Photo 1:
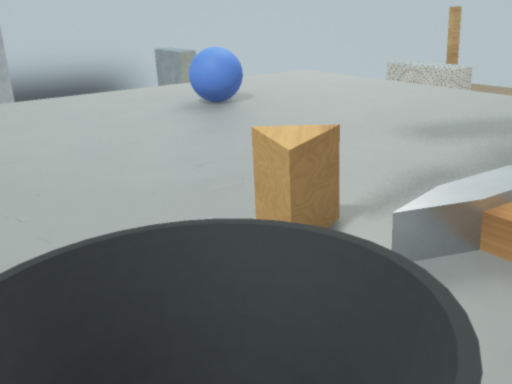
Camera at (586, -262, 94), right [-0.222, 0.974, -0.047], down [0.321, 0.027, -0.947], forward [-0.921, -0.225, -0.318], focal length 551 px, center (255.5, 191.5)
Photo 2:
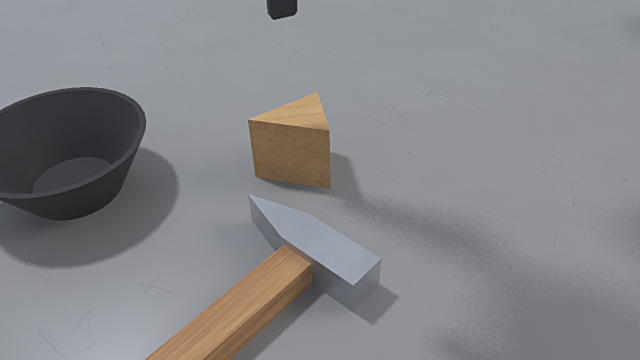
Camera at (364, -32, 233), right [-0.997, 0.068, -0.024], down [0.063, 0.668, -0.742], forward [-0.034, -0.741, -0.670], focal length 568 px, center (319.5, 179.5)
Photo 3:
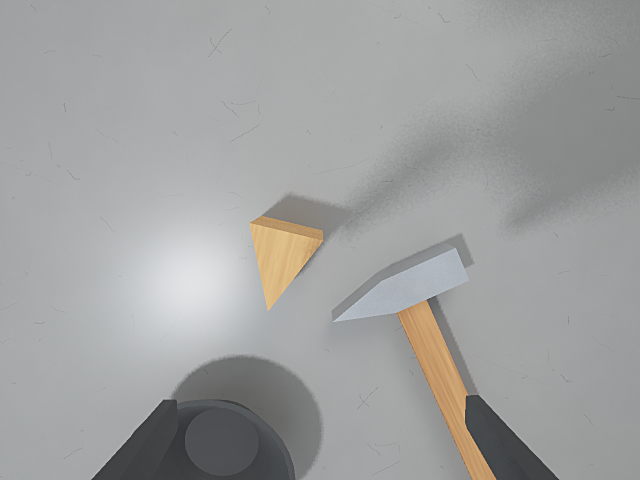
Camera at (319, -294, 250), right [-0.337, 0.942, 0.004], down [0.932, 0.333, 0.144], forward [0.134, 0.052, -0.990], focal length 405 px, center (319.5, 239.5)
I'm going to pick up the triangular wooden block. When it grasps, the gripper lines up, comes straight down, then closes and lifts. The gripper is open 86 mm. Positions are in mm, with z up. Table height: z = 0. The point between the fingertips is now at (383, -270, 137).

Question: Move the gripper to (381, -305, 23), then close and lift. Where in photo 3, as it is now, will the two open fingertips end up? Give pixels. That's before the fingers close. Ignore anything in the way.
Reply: (189, 278) and (339, 276)

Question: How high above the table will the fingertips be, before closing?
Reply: 23 mm

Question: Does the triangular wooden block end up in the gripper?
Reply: Yes

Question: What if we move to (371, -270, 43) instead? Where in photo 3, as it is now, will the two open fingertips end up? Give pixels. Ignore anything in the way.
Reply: (245, 292) and (408, 289)

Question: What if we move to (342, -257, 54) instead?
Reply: (285, 252) and (460, 249)
